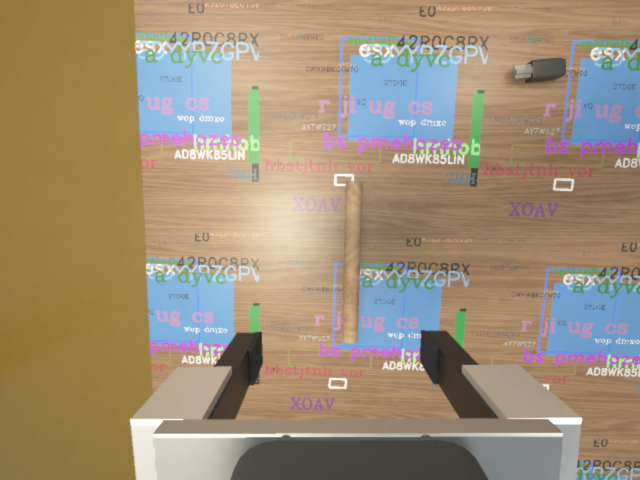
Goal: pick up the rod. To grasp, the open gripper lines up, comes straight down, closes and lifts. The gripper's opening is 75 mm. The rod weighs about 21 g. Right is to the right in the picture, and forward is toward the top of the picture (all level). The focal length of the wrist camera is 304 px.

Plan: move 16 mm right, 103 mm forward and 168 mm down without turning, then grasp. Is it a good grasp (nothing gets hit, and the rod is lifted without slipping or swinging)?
No.

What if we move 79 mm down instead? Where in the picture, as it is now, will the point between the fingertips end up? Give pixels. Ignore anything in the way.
(335, 296)

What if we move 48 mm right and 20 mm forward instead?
(444, 306)

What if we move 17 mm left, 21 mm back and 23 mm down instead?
(307, 362)

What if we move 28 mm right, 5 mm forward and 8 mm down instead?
(396, 329)
